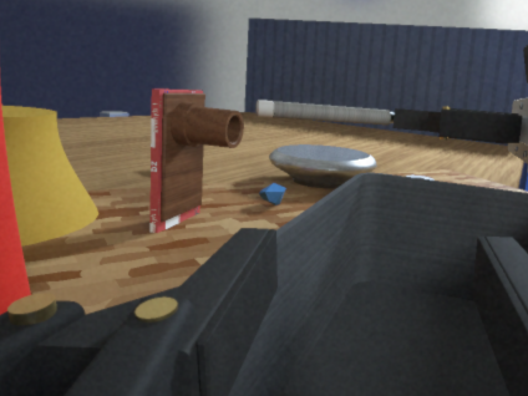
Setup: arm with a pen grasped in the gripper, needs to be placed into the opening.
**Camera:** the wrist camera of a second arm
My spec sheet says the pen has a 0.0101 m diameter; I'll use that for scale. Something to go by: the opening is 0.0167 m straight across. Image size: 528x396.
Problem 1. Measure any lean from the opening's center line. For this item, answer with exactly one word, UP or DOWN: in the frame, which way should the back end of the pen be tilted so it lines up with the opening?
DOWN
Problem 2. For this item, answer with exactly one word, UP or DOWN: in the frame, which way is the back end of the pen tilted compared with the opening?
UP
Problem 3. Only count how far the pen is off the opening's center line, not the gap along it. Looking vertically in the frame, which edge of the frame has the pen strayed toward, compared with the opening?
The top edge
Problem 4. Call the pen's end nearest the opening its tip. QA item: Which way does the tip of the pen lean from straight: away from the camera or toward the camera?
The tip leans 29.3° toward the camera.
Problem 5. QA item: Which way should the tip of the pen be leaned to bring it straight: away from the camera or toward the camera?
The tip should be leaned 29.3° away from the camera.
